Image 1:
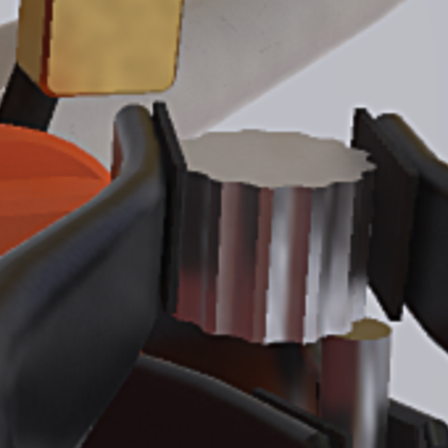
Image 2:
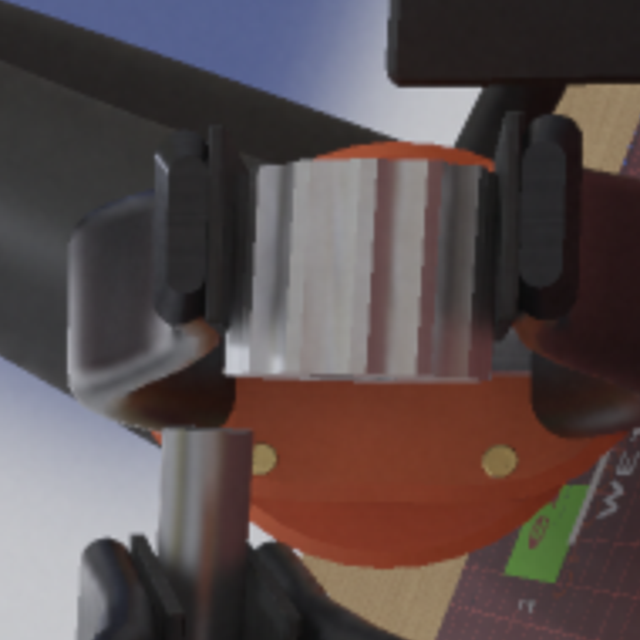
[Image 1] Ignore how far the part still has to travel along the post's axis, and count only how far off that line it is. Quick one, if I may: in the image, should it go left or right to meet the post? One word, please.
right
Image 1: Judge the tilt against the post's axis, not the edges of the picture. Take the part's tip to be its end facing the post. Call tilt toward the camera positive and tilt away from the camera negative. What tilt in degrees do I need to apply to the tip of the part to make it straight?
+2.4°
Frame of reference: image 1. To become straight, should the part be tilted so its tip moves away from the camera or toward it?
It should be tilted so its tip moves toward the camera.
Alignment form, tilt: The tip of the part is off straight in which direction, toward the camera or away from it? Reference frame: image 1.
The tip is off straight by 2.4° away from the camera.
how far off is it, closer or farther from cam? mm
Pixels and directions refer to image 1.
closer, 7.4 mm
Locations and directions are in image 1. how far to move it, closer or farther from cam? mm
farther, 7.4 mm
